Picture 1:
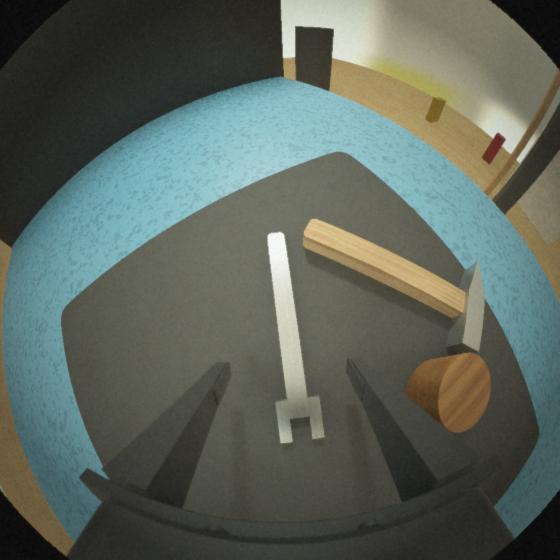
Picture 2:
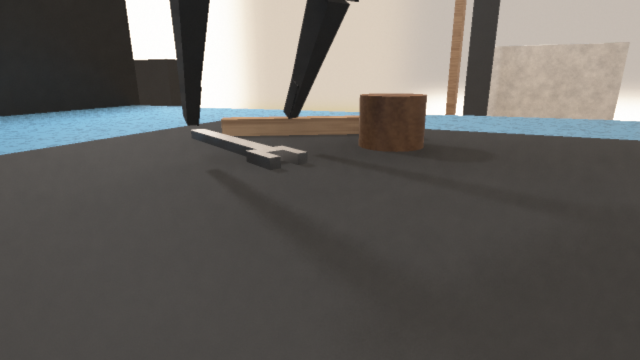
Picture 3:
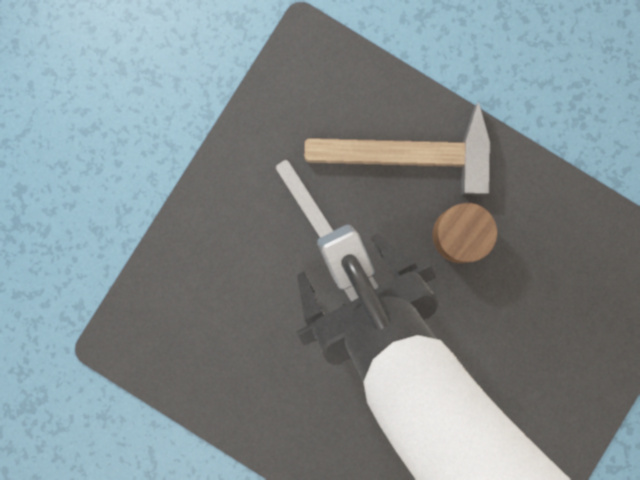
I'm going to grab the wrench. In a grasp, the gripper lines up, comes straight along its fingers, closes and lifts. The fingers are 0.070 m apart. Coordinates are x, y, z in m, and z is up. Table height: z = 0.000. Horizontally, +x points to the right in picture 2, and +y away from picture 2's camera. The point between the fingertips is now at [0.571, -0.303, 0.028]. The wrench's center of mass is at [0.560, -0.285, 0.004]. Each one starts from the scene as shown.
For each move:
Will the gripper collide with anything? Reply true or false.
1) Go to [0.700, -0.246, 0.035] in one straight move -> true
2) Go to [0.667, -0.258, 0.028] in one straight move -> true
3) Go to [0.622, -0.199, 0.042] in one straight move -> false
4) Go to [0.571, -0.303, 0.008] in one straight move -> false
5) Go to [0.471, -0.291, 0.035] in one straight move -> false
